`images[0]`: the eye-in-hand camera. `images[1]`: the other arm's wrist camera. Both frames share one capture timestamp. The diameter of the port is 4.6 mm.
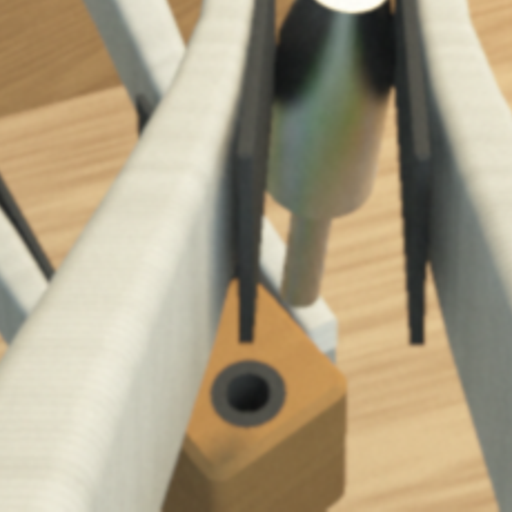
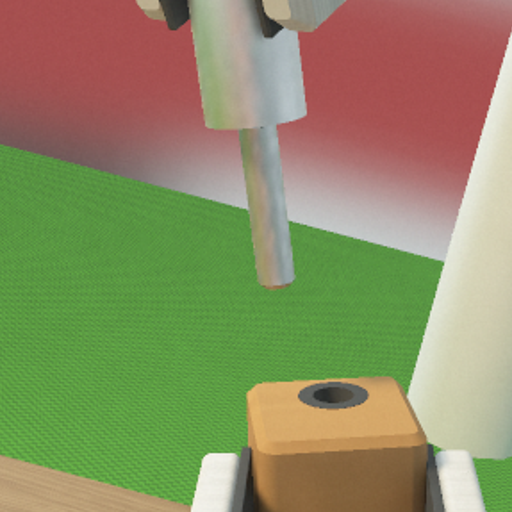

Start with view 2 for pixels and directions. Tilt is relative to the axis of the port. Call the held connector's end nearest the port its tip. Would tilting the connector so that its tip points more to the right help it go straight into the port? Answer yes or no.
no
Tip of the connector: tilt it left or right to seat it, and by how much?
Left by 6°
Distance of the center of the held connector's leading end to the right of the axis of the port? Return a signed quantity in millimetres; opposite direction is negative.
-6.0
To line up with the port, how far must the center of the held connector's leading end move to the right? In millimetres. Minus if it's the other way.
6.0
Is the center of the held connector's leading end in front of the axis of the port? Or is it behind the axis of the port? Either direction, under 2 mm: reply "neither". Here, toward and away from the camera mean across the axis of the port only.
neither
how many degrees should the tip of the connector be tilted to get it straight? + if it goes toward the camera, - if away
-2°
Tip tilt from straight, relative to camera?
2° toward the camera.
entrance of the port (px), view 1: [248, 393]
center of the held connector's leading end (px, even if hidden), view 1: [299, 295]
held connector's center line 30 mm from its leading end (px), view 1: [331, 84]
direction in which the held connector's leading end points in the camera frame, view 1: [-0.11, 0.78, 0.62]
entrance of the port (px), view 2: [333, 395]
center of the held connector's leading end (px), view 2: [277, 285]
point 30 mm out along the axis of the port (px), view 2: [331, 125]
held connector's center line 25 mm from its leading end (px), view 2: [247, 50]
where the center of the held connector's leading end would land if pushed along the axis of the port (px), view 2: [279, 394]
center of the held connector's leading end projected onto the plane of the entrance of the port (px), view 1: [299, 368]
